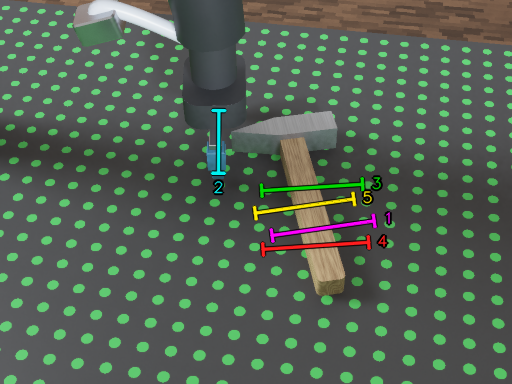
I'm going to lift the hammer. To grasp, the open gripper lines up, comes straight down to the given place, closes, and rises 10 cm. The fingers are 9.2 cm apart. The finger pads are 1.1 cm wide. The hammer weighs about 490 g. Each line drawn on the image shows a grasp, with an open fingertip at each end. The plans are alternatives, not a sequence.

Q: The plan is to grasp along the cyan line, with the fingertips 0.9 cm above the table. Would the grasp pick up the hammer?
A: No

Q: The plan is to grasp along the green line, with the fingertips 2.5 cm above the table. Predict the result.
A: The fingers miss it, and close on air.
